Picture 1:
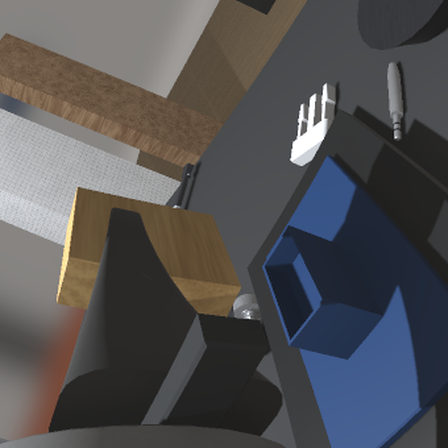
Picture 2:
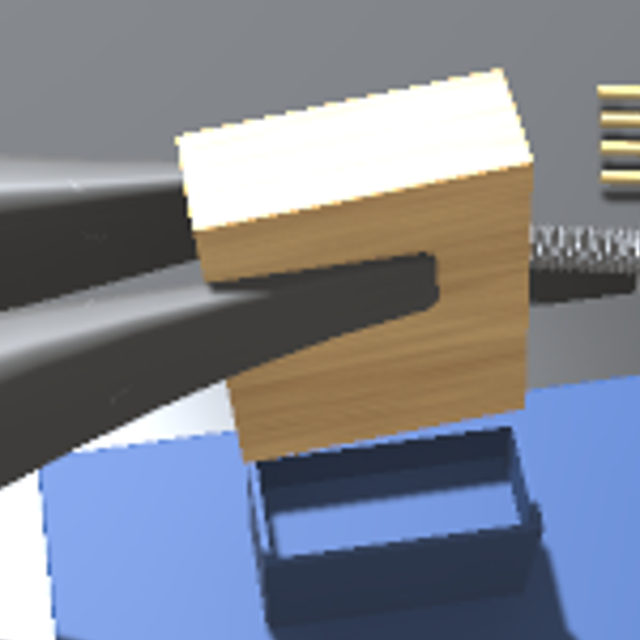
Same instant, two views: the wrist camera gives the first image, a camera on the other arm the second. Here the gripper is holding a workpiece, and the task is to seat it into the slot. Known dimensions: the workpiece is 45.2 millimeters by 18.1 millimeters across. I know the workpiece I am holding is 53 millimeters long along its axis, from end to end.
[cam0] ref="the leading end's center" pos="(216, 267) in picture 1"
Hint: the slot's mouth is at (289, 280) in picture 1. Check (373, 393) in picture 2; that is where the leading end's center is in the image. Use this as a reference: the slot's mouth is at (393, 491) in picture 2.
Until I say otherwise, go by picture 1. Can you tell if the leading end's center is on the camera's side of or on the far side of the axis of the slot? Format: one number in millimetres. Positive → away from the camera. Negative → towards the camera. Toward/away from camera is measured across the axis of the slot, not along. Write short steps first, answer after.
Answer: Picture 1: leading end at (216, 267), slot at (289, 280)
Picture 2: leading end at (373, 393), slot at (393, 491)
Let g be the gap along the axis, d the offset away from picture 1's camera, and s the offset downward in picture 1
s ≈ 4.0 mm
In picture 1 it looks 25.9 mm out along the axis: 0.86 g + 0.51 d - 0.01 s = 25.9
In picture 2 it looks -5.2 mm across the axis (right is positive): 0.7 d - 0.72 s = -5.2
Solving: g = 32.1 mm, d = -3.3 mm
So: -3.3
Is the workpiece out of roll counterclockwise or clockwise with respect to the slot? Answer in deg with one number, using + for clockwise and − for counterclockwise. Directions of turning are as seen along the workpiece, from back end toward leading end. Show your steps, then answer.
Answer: Across its leading end, its midline runs from (208, 287) to (225, 246)
Matched to the slot, that would run from (208, 287) to (225, 247)
So it's rolled about 1° counterclockwise
So: -1
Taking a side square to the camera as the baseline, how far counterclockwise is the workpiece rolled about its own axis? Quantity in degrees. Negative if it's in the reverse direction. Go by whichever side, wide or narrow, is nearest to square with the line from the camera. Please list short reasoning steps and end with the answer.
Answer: Across its leading end, its midline runs from (208, 287) to (225, 246)
Square to the camera, that would run from (212, 292) to (221, 242)
So it's rolled about 33° clockwise
So: -33
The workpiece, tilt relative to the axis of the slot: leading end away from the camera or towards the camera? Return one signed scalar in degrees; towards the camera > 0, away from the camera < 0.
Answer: 0
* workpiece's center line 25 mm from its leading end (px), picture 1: (148, 256)
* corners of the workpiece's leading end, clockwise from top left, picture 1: (212, 215), (241, 286), (220, 329), (197, 253)
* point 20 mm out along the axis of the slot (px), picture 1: (246, 266)
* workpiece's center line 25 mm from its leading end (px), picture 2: (363, 288)
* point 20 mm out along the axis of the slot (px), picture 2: (400, 435)
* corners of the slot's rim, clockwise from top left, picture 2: (255, 460), (511, 425), (534, 522), (271, 558)
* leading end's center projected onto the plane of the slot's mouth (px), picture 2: (364, 485)
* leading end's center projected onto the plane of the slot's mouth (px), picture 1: (290, 292)
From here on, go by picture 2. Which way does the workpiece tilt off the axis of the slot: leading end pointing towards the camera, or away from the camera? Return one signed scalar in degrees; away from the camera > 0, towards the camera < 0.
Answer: -6
